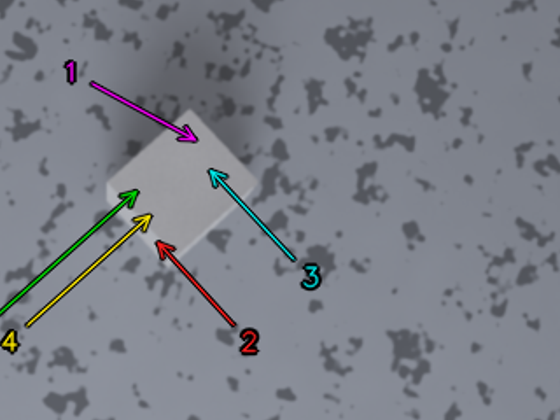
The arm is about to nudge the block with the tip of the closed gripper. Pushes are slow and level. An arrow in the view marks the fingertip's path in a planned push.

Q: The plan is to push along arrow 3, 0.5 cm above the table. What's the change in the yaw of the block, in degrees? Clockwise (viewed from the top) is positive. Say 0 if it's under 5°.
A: -43
